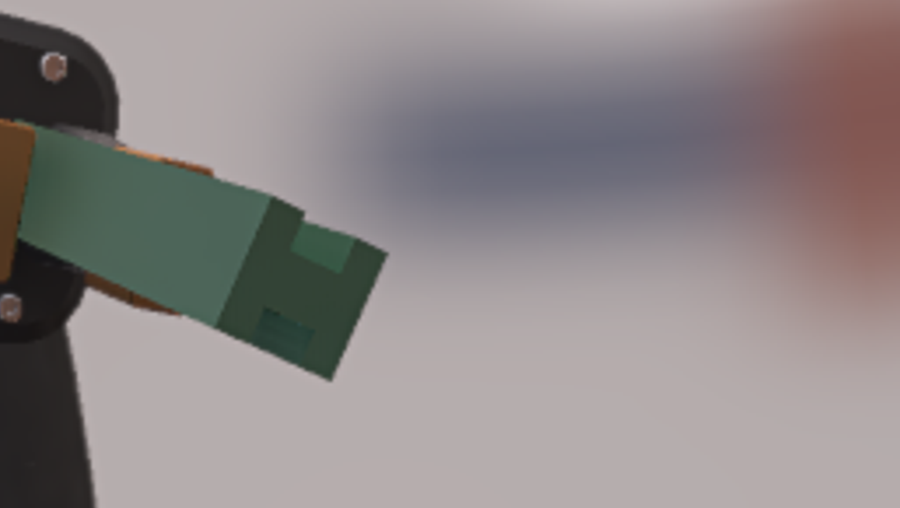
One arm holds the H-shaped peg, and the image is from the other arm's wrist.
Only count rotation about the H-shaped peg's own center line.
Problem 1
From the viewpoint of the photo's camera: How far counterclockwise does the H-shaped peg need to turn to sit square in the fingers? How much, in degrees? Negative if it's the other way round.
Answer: +13

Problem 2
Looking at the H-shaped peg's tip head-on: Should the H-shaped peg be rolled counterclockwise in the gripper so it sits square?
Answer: yes

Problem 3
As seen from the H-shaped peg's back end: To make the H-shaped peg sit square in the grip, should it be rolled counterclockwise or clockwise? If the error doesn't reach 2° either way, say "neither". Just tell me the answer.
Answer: clockwise

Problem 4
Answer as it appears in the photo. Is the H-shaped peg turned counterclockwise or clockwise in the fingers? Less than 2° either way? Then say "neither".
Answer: clockwise
